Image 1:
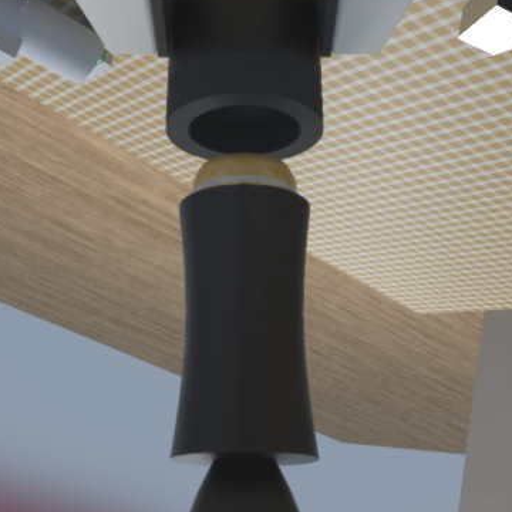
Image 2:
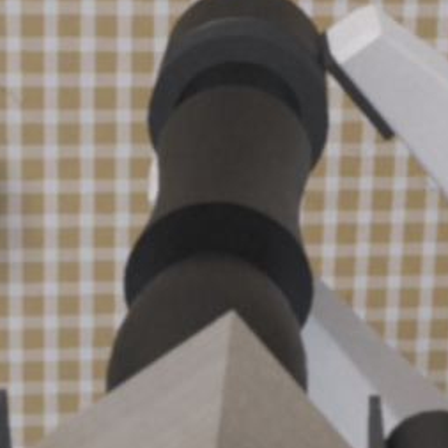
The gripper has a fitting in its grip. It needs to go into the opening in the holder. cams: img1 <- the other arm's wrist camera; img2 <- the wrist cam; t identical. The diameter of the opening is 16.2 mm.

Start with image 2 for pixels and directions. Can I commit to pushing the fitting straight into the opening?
Yes. It's lined up and straight, so slide it straight in.
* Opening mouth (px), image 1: x=244, y=131
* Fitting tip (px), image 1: x=244, y=171
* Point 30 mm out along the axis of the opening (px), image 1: x=244, y=340
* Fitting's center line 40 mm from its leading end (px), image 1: x=244, y=476
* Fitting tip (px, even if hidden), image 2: x=235, y=141
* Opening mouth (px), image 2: x=237, y=122
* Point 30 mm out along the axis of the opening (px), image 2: x=225, y=224
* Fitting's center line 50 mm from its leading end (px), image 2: x=210, y=353
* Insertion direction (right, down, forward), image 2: [0.07, -0.37, 0.93]
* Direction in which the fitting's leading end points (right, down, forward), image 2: [0.07, -0.37, 0.93]
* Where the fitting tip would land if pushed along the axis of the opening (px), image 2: x=237, y=122
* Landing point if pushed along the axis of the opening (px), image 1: x=244, y=131
